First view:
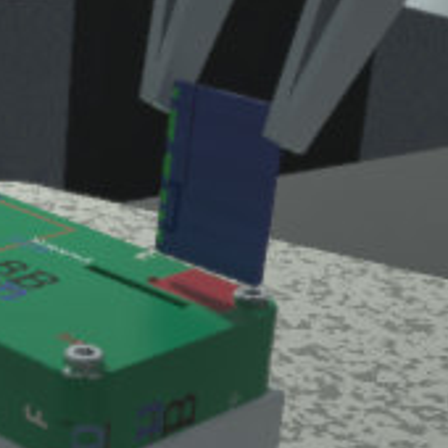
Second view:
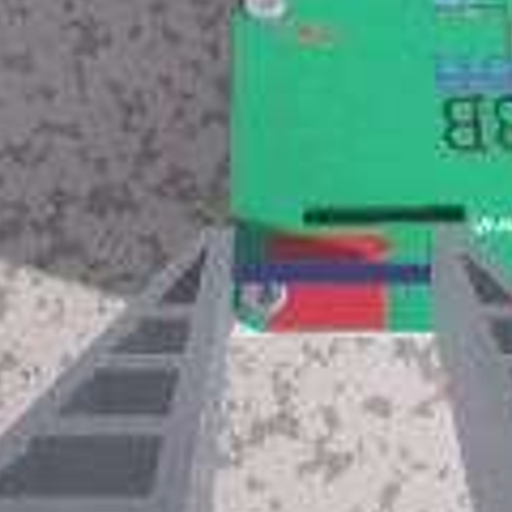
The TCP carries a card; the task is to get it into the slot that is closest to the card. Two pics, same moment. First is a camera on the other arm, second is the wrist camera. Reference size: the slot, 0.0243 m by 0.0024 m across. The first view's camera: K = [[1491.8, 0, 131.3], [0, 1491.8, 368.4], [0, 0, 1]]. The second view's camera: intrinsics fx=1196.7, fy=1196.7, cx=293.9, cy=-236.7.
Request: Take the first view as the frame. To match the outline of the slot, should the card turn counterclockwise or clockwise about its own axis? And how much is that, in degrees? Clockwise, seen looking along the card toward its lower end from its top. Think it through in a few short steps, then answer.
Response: Across its lower end, its midline runs from [157, 250] to [258, 286]
Matched to the slot, that would run from [157, 250] to [258, 286]
So it's rolled about 0°
Answer: 0°
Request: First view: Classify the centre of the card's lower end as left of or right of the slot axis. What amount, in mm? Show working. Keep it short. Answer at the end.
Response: Lower end at [206, 268], slot at [136, 285]
Gap along the axis ≈ 4.6 mm
Pushed straight in, it lands at [204, 292]
Its miss has a component of 68.0 px right
Scale that way ≈ 5.46 px/mm
Offset = 68.0 / 5.46 = 12.5 mm
Answer: Right, 12.5 mm
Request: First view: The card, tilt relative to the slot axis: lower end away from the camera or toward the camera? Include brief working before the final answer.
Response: If it were straight, the card would be seen about 70° from end-on
It's seen about 73° from end-on
Its top leans 73 - 70 = 3° away from the camera, so its lower end points toward the camera
Answer: Toward
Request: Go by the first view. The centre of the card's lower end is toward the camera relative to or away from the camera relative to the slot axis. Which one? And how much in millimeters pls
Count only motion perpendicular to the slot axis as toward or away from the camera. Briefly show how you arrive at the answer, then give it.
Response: Lower end at [206, 268], slot at [136, 285]
Gap along the axis ≈ 4.6 mm
Pushed straight in, it lands at [204, 292]
Its miss has a component of 0.3 px toward the camera
Scale that way ≈ 1.97 px/mm
Offset = 0.3 / 1.97 = 0.2 mm
Answer: Toward, 0.2 mm
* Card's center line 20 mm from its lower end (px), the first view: [220, 160]
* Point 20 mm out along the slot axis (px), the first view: [145, 180]
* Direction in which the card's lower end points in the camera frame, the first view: [-0.10, 0.93, 0.36]
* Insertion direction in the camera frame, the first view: [-0.08, 0.91, 0.41]
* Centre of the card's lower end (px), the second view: [321, 269]
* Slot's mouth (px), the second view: [383, 214]
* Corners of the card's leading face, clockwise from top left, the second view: [238, 261], [403, 261], [404, 277], [238, 276]
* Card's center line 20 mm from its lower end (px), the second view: [327, 271]
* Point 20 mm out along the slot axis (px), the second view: [393, 201]
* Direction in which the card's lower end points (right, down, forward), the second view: [-0.02, 0.37, 0.93]
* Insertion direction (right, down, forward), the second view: [0.00, 0.43, 0.90]
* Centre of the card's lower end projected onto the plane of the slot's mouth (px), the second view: [320, 270]
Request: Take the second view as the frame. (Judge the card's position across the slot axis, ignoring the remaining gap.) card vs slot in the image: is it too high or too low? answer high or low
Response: low
